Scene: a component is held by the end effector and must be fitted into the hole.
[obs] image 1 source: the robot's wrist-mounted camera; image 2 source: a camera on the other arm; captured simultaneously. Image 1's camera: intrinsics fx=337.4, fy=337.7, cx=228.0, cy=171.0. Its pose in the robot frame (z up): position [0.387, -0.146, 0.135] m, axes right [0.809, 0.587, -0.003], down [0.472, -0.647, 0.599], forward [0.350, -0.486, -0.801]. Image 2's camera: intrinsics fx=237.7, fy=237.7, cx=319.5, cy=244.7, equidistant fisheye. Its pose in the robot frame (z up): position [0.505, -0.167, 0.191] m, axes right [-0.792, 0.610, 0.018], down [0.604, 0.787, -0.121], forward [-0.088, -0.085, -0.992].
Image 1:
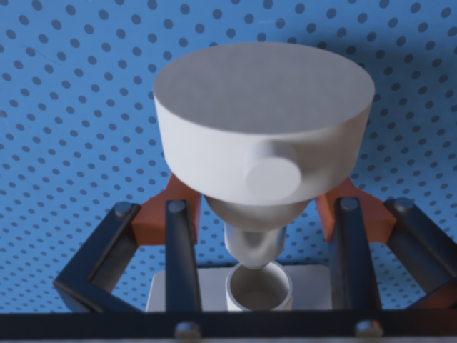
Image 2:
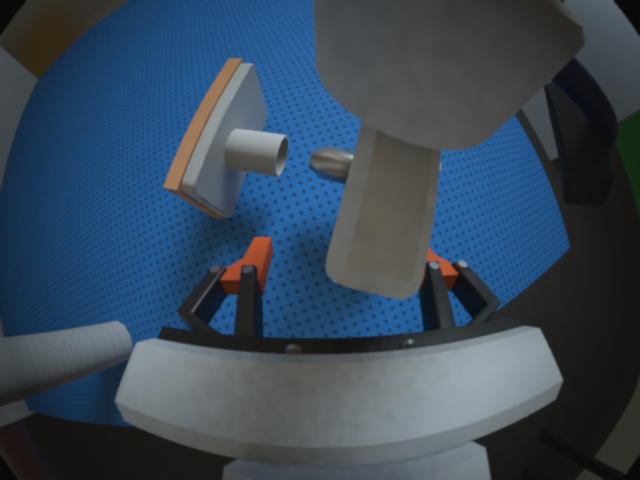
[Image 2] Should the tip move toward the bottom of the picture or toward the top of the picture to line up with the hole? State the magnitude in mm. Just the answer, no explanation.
Down, 2.1 mm
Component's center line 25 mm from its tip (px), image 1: [255, 213]
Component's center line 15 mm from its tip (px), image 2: [333, 164]
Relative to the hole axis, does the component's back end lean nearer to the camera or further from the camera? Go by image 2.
Nearer
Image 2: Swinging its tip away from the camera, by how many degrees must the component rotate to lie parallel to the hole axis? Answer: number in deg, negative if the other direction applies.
-3
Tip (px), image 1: [254, 255]
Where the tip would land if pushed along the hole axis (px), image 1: [254, 284]
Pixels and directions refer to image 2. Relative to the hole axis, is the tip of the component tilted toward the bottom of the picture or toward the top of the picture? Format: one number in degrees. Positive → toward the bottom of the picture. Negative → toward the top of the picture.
-1
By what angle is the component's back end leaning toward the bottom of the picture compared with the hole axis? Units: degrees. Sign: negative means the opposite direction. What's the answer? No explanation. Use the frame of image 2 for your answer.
1
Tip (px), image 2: [311, 159]
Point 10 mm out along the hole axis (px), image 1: [259, 270]
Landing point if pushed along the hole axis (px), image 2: [283, 153]
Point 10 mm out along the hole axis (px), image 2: [296, 159]
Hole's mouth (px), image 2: [282, 156]
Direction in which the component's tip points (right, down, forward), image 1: [0.02, 0.78, 0.63]
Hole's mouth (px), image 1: [259, 284]
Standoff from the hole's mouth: 20.3 mm
